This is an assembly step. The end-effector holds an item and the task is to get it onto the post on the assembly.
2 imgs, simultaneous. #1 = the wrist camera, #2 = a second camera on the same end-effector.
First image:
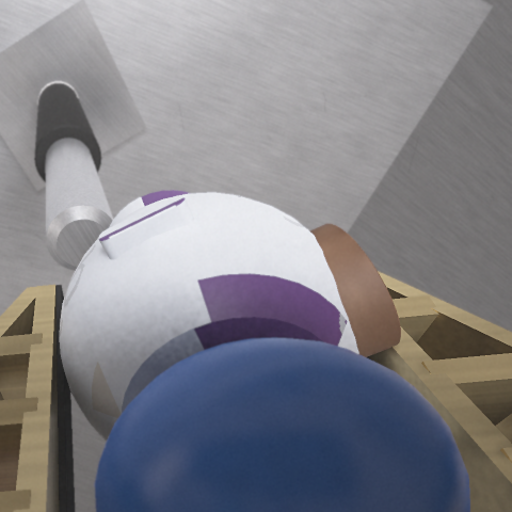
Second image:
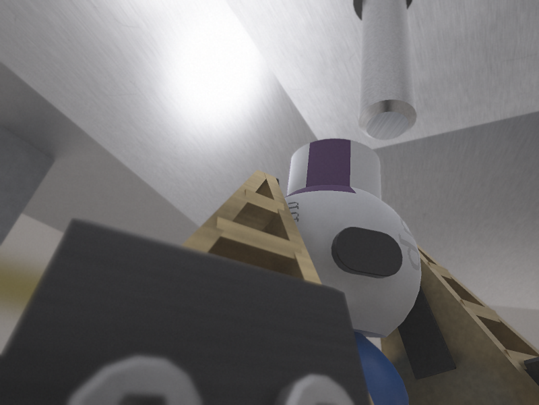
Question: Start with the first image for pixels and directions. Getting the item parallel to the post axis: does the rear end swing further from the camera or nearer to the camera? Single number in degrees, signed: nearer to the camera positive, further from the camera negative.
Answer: -2.0

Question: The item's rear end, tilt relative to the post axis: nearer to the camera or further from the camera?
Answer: nearer

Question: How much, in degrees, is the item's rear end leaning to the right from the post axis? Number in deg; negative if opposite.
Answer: -2.8

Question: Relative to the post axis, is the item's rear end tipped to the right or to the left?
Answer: left

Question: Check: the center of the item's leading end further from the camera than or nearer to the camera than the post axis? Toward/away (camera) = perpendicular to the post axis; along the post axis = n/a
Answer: nearer

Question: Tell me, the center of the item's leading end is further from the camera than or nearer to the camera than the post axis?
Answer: nearer

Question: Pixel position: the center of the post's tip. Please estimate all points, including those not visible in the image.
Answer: (83, 243)

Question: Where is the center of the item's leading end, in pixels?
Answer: (165, 250)

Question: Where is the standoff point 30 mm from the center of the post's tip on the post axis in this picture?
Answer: (101, 351)

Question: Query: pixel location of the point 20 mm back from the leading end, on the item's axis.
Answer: (198, 330)

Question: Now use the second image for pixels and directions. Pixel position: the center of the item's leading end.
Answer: (333, 165)

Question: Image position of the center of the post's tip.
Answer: (386, 126)

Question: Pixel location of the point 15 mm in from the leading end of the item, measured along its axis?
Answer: (330, 233)

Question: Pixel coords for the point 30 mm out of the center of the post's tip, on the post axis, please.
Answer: (389, 247)

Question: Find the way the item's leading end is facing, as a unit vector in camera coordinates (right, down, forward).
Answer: [0.13, -0.89, 0.43]

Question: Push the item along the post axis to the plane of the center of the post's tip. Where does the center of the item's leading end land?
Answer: (338, 113)

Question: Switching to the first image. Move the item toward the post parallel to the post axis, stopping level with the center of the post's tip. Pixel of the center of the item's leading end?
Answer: (145, 212)
